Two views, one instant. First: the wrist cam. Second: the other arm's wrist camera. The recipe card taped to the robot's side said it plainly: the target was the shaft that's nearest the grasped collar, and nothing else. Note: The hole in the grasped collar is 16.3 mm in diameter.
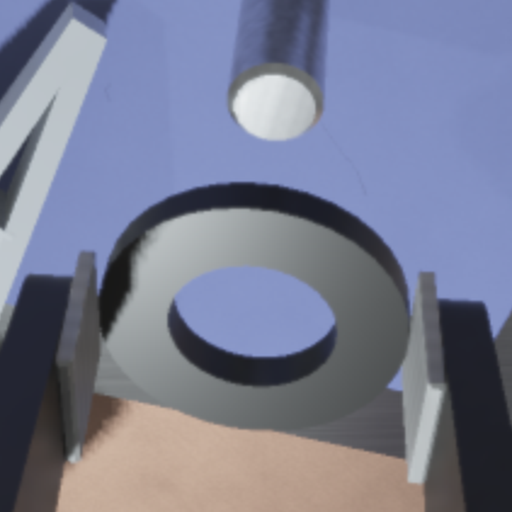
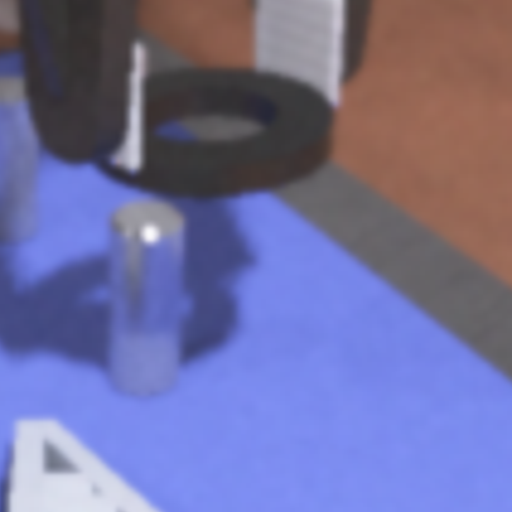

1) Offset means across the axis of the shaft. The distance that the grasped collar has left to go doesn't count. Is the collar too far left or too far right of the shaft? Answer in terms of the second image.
right

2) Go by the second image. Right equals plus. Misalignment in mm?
7.8 mm

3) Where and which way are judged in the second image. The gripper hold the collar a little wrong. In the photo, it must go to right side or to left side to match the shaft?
Left side

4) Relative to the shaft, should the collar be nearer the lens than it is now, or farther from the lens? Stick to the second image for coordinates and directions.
Farther

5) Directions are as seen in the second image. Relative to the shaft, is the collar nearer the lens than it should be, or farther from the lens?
Nearer

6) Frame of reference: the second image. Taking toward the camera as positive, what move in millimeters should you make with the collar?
-9.4 mm

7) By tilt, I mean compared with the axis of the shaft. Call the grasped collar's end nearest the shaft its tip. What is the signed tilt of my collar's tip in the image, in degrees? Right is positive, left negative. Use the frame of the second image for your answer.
3.0°
